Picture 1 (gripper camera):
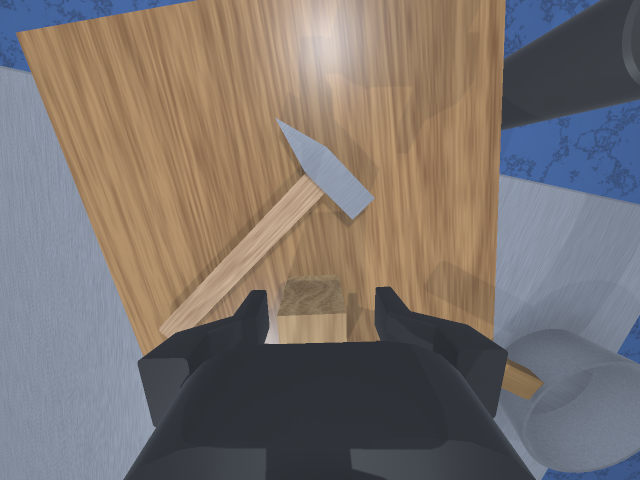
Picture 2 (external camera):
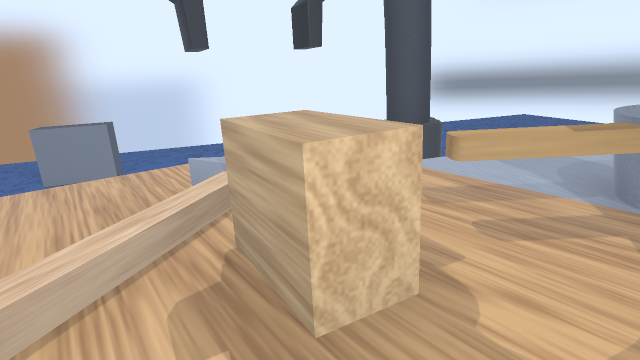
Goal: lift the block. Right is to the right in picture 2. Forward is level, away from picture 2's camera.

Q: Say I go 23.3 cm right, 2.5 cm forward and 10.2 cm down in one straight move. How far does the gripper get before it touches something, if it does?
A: About 14.5 cm
